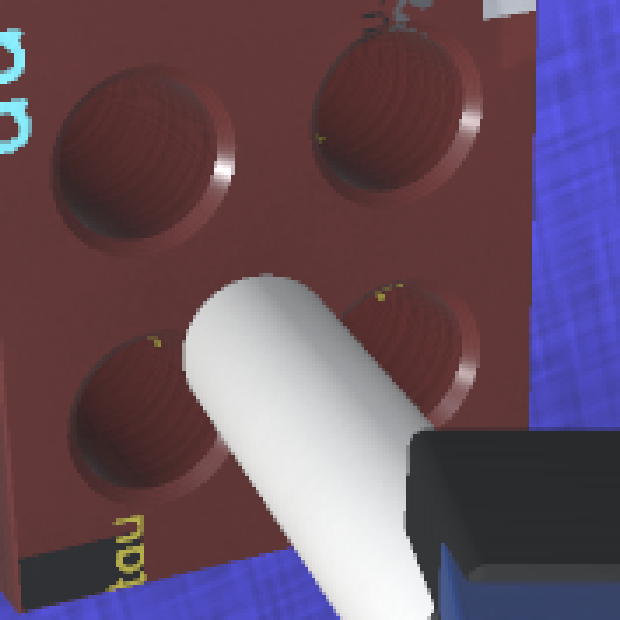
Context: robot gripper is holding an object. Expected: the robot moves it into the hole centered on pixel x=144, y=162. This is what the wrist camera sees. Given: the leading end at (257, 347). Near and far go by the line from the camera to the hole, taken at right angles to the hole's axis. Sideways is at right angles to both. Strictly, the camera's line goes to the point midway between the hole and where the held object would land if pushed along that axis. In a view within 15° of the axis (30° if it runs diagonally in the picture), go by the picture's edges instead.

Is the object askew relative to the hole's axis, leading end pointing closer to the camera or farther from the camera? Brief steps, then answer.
If it were straight, the object would be seen about 34° from end-on
It's seen about 25° from end-on
Its tail end leans 34 - 25 = 9° closer to the camera, so its leading end points farther from the camera
Final answer: Farther

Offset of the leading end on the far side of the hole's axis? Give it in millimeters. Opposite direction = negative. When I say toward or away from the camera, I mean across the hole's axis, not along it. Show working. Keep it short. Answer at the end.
Leading end at (257, 347), hole at (144, 162)
Gap along the axis ≈ 10.4 mm
Pushed straight in, it lands at (214, 311)
Its miss has a component of 147.3 px farther from the camera
Scale that way ≈ 8.6 px/mm
Offset = 147.3 / 8.6 = 17.1 mm
Final answer: 17.1

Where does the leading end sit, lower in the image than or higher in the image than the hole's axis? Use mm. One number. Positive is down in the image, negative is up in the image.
7.2

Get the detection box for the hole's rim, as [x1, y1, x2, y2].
[63, 78, 222, 244]

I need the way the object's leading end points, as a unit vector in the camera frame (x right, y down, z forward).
[-0.18, -0.33, 0.93]

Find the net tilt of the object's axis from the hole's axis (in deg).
11
